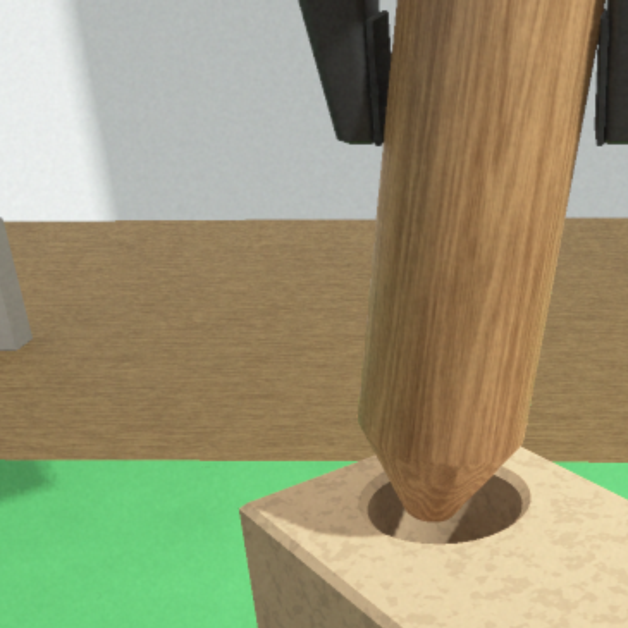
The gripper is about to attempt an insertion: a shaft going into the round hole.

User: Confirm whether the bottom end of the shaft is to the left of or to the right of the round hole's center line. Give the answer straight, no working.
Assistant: left
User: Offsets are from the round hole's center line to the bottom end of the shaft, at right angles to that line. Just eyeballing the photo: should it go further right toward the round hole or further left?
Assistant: It should go further right.
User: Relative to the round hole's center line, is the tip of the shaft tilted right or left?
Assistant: left
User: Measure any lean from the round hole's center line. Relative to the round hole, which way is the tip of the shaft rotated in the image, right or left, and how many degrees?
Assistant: Left, 9 degrees
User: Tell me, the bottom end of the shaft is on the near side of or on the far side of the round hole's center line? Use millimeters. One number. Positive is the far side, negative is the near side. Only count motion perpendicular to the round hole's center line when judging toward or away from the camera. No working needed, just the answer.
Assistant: -7.5
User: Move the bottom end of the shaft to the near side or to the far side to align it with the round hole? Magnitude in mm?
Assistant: 7.5 mm to the far side
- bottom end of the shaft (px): (429, 508)
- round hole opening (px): (444, 497)
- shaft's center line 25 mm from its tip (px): (449, 369)
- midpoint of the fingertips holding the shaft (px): (491, 136)
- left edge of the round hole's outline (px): (366, 501)
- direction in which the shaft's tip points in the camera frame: [-0.15, 0.89, 0.44]
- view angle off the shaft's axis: 59°
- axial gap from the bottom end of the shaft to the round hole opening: 2.2 mm
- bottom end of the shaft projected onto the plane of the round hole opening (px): (430, 520)
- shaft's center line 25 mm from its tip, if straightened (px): (422, 367)
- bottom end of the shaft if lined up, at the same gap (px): (444, 485)
